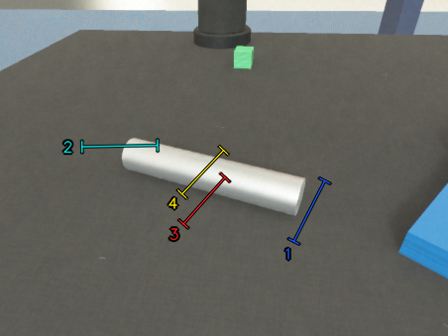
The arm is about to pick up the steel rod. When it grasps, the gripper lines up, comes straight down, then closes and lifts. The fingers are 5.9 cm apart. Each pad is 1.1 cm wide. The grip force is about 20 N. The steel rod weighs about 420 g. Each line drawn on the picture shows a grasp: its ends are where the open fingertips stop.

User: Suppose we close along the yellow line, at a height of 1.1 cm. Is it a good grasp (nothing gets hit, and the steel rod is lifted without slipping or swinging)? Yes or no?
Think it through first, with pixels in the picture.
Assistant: Open fingertips: [182, 194] and [223, 150]
Way in: clear.
The fingers overlap it by 1.3 cm from their tips.
Width at the pads: 2.3 cm
Once gripped, the pads press on it head-on.
Weight: about 420 g
Center of mass: [207, 173], 0.5 cm horizontally from the middle of where it's gripped
The pads can hold that.
Answer: Yes
